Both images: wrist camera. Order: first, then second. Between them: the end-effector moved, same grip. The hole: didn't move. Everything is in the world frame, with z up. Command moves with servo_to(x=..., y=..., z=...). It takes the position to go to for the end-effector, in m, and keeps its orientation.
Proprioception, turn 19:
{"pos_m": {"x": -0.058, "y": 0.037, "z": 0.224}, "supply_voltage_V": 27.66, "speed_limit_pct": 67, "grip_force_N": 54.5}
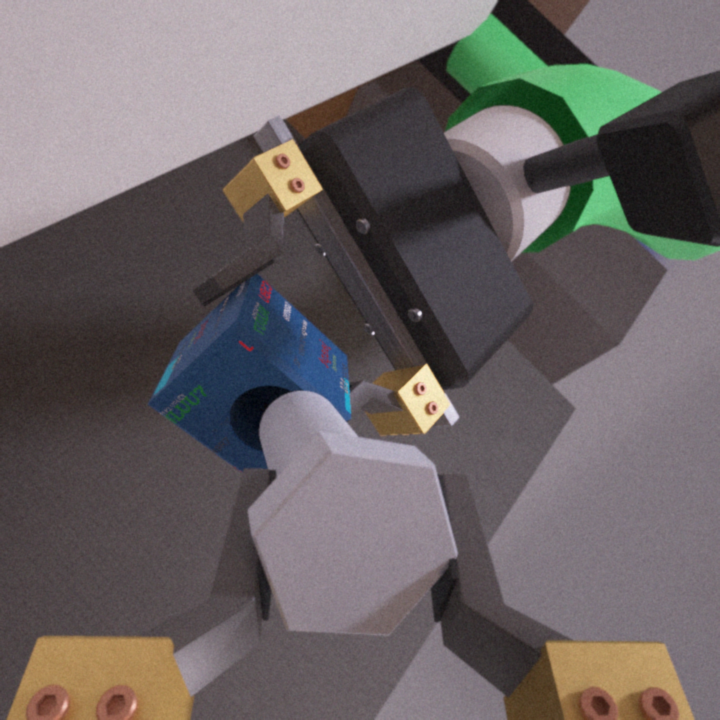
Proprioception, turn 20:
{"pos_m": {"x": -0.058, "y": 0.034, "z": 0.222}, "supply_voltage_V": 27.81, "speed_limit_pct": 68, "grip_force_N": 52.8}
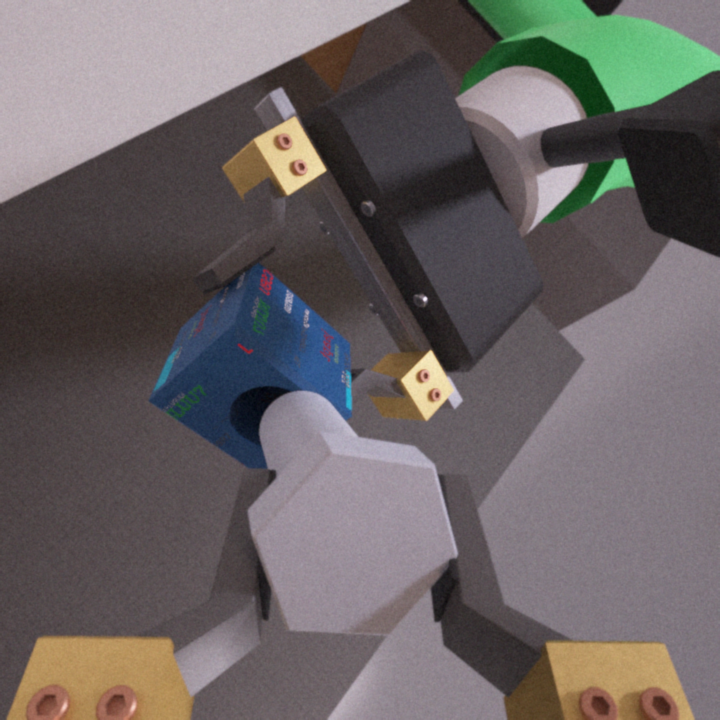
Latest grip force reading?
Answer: 52.8 N
